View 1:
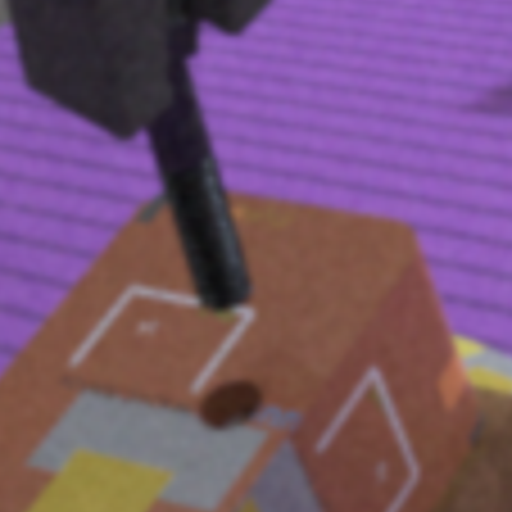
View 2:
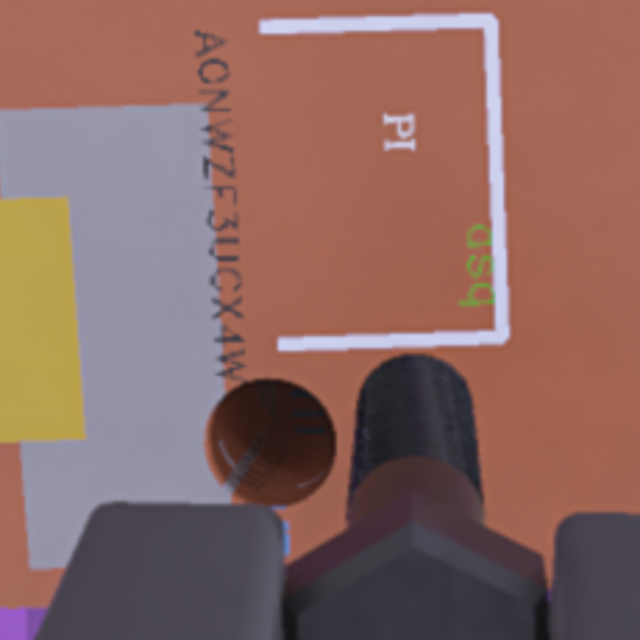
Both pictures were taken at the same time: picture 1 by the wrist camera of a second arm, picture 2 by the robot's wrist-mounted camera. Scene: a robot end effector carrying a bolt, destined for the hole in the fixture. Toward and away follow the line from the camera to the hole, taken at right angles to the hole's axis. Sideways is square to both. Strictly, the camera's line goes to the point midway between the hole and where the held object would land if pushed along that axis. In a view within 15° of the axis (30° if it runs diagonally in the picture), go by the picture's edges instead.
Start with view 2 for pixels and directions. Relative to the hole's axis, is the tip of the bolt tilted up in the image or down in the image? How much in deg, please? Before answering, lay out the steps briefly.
Tip at (414, 408)
30 mm back along its center line: (416, 554)
If it were straight, that would be at (383, 504)
The difference has a component of 50.8 px down in the image
At about 18.17 px/mm, that's 50.8 / 18.17 = 2.8 mm
Its rear end leans asin(2.8 / 30) = 5° that way, so its tip points up in the image
Answer: 5° up
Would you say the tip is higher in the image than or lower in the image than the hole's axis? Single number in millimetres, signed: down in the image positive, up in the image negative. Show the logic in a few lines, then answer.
Tip at (414, 408), hole at (270, 443)
Gap along the axis ≈ 9.8 mm
Pushed straight in, it lands at (422, 384)
Its miss has a component of 58.3 px up in the image
Scale that way ≈ 13.88 px/mm
Offset = 58.3 / 13.88 = 4.2 mm
Answer: -4.2
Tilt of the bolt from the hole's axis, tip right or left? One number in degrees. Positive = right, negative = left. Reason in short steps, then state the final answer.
Tip at (414, 408)
30 mm back along its center line: (416, 554)
If it were straight, that would be at (383, 504)
The difference has a component of 32.4 px right
At about 18.66 px/mm, that's 32.4 / 18.66 = 1.7 mm
Its rear end leans asin(1.7 / 30) = 3° that way, so its tip points left
Answer: -3
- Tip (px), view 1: (225, 294)
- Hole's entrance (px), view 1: (230, 404)
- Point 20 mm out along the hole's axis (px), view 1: (179, 298)
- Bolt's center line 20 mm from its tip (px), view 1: (191, 180)
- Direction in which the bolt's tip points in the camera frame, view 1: [0.15, 0.68, 0.72]
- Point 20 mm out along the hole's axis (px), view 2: (232, 503)
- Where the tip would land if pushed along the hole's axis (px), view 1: (248, 344)
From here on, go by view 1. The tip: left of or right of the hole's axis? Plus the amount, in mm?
5.8 mm right
